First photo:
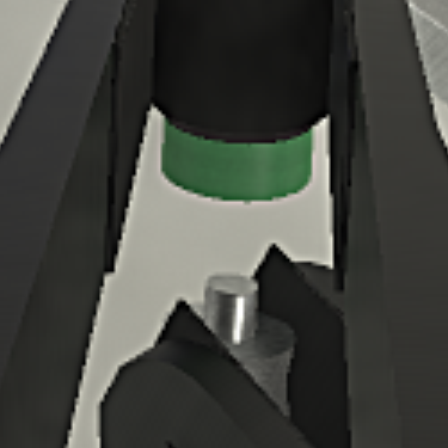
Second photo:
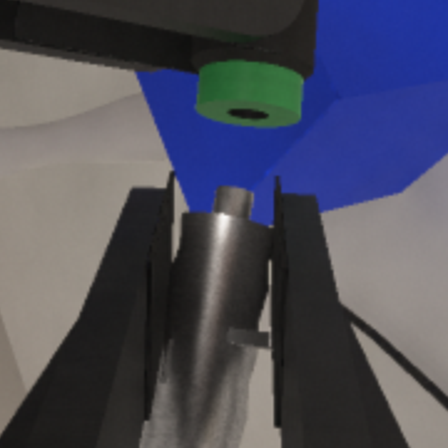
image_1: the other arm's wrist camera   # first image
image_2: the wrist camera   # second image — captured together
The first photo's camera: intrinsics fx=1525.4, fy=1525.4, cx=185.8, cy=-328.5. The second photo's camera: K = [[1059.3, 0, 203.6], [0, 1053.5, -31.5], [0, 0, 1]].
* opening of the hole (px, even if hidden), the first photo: [236, 170]
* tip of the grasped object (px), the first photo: [232, 283]
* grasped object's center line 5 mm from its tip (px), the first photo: [228, 331]
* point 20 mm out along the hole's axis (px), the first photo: [226, 355]
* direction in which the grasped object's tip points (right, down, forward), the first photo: [0.09, -1.00, 0.01]
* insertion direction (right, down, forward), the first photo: [0.05, -1.00, -0.07]
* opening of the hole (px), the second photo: [247, 114]
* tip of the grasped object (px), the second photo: [235, 190]
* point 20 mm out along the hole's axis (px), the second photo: [235, 251]
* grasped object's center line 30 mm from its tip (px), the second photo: [195, 412]
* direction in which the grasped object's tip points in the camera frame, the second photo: [0.19, -0.91, 0.37]
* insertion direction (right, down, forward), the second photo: [0.10, -0.92, 0.37]
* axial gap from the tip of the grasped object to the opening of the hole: 12 mm
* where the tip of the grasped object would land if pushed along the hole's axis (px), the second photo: [242, 112]
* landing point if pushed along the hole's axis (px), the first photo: [238, 174]
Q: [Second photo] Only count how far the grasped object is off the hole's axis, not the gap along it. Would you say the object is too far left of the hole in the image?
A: Yes
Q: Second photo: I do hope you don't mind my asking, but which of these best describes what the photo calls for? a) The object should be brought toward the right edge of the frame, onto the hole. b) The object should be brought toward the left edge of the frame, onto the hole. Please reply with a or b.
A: a
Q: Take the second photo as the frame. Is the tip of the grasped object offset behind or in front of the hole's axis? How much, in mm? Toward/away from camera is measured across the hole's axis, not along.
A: in front, 1 mm
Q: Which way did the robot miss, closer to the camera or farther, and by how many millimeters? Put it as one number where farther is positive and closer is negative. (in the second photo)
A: -1 mm
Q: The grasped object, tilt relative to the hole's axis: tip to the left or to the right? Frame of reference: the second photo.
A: right
